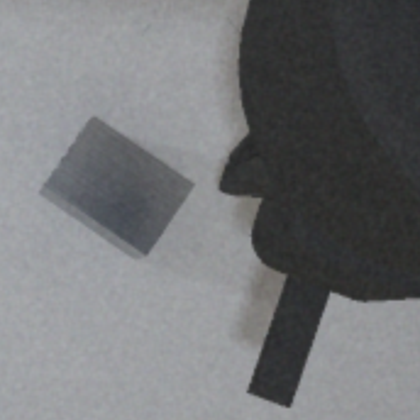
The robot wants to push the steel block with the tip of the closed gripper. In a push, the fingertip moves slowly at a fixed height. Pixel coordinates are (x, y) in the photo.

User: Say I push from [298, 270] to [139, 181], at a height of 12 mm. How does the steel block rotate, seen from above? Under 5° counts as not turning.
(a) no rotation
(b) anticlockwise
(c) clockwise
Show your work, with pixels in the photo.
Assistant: In the photo, it goes mostly left.
The center of mass is at [114, 189].
The push's line passes above the center of mass.
Pushing left, above the center of mass, turns it counterclockwise.
Answer: b
